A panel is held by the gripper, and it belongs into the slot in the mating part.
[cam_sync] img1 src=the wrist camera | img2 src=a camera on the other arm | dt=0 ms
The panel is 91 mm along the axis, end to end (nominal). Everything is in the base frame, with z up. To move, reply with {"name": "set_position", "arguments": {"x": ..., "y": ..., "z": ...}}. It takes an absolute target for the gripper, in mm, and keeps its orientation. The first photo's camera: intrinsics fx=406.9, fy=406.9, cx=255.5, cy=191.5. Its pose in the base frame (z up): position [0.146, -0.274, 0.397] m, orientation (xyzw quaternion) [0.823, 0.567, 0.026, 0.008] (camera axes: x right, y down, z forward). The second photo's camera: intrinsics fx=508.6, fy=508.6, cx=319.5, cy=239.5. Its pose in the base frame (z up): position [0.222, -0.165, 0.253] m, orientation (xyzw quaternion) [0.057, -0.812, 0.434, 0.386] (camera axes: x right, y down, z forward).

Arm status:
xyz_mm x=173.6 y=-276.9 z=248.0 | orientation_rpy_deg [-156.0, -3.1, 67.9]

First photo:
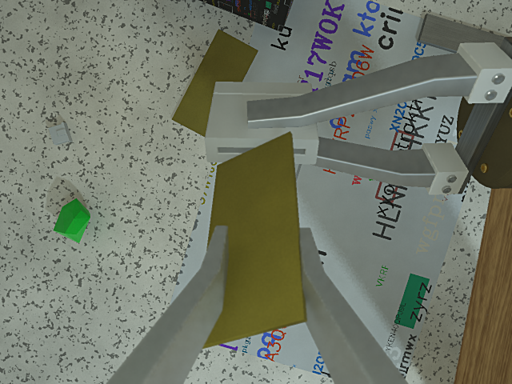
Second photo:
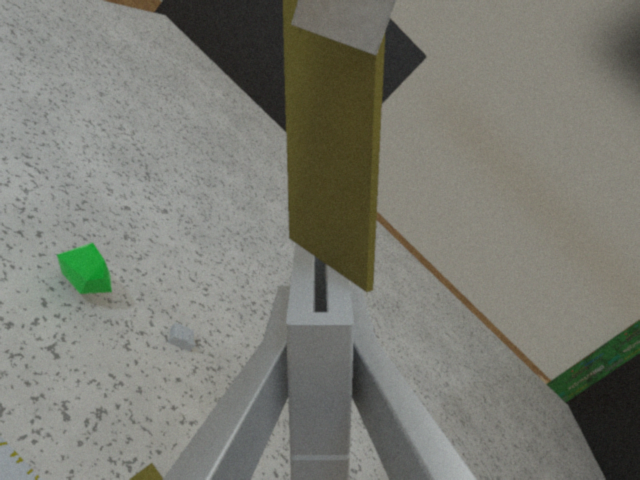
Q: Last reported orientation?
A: [-156.0, -3.1, 67.9]

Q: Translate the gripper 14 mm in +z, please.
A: {"name": "set_position", "arguments": {"x": 173.6, "y": -276.9, "z": 262.0}}

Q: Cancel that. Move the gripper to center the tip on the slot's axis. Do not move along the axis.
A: {"name": "set_position", "arguments": {"x": 176.3, "y": -273.8, "z": 247.0}}
